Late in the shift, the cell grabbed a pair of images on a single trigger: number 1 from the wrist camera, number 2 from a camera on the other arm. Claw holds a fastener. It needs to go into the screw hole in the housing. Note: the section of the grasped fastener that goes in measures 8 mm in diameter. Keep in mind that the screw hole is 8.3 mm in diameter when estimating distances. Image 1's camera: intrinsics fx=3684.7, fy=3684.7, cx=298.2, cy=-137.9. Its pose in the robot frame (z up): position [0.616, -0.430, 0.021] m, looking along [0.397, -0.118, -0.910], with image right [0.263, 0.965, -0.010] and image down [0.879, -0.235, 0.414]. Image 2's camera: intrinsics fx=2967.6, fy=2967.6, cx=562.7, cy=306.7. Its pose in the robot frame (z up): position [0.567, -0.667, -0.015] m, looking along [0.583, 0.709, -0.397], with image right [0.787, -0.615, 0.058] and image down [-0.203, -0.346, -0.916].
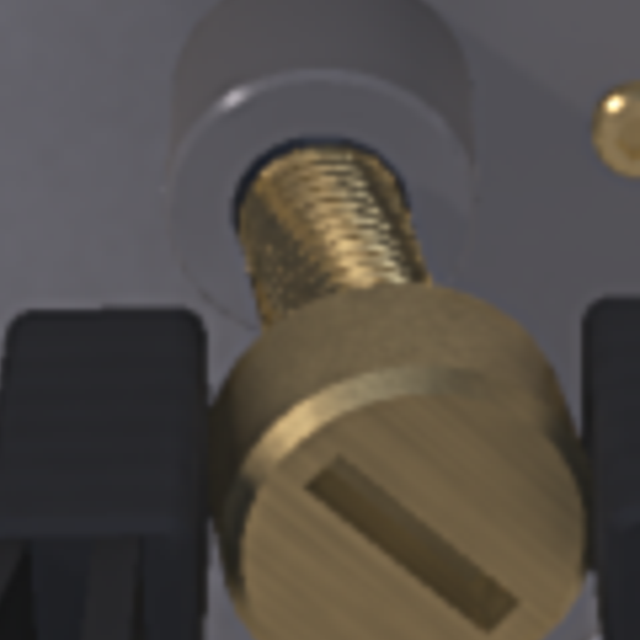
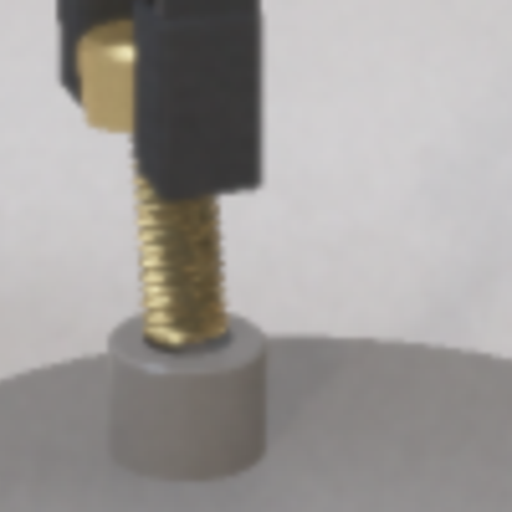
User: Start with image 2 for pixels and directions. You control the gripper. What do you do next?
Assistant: Tilt the fastener's rear end 5° right and 7° toward the camera, pivoting on its tip. Then push it straight in.
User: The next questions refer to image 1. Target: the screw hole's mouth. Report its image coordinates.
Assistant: (320, 213)
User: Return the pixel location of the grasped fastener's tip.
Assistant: (321, 218)
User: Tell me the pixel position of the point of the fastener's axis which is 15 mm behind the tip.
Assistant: (367, 379)
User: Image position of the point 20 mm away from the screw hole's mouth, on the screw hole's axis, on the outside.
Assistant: (318, 454)
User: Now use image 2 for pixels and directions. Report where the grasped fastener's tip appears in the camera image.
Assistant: (186, 330)
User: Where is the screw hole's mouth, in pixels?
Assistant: (188, 337)
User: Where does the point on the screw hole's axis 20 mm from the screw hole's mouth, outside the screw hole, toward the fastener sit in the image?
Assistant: (189, 133)
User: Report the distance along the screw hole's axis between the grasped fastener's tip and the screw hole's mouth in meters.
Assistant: 0.0007 m
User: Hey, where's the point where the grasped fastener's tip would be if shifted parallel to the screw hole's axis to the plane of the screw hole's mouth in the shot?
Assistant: (186, 337)
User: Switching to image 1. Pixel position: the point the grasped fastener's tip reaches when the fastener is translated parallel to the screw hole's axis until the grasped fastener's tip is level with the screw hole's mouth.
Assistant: (321, 210)
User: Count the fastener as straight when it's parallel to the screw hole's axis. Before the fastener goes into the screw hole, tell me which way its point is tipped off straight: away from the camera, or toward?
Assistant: Away
